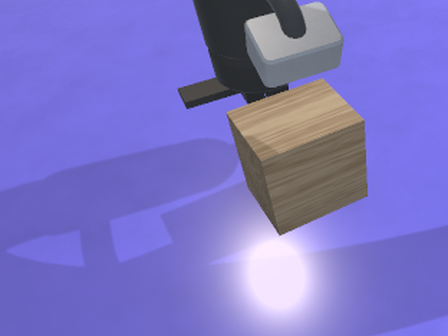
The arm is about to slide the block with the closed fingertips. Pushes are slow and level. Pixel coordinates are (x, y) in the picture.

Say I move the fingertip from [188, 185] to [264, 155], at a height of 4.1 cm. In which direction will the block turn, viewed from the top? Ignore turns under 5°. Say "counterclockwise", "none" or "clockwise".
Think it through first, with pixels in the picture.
In the picture, it goes mostly right.
The center of mass is at [301, 156]. Projected to the push's height, it's at [300, 152].
The push's line passes above the center of mass.
Pushing right, above the center of mass, turns it clockwise.
Answer: clockwise
